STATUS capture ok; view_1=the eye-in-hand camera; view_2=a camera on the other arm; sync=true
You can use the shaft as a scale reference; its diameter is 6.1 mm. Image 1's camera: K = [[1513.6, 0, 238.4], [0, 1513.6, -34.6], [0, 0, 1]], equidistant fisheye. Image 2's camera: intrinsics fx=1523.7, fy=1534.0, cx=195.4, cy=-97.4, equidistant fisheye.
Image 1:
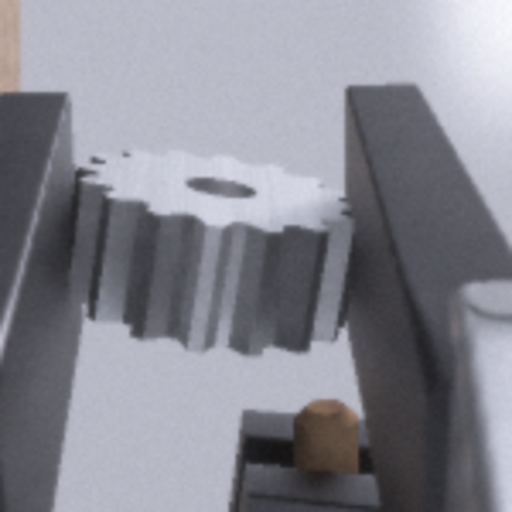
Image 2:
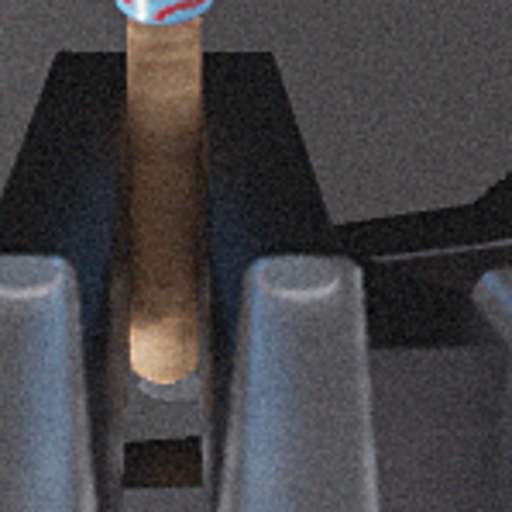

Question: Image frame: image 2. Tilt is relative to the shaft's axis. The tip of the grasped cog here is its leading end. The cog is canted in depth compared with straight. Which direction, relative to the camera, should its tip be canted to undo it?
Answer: Toward the camera

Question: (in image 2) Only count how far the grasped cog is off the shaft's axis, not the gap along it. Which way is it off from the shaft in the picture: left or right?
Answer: Right

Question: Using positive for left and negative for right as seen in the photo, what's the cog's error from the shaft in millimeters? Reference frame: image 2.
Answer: -0.7 mm

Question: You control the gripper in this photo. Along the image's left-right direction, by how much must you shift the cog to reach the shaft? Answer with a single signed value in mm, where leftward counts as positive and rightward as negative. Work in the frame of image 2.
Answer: +0.7 mm

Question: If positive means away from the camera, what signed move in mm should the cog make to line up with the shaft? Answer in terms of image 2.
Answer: -11.3 mm

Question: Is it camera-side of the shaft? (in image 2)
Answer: No.
